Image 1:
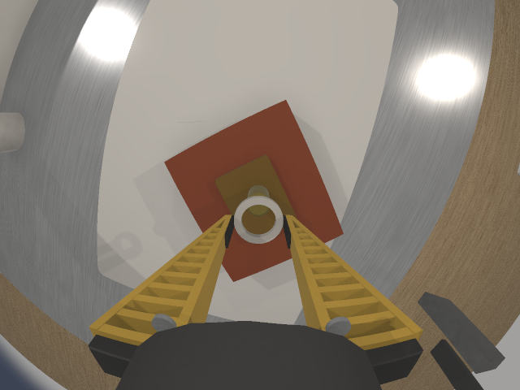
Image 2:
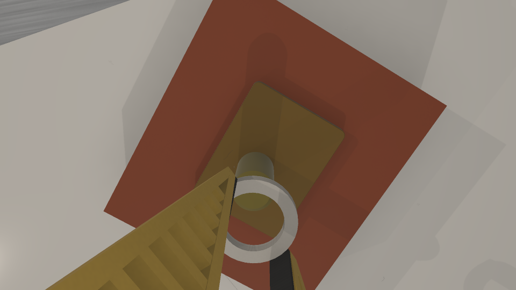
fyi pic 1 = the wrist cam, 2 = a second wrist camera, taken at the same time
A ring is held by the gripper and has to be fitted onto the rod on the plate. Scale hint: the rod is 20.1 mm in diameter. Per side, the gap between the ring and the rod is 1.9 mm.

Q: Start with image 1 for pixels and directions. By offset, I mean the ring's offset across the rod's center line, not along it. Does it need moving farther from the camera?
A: No.
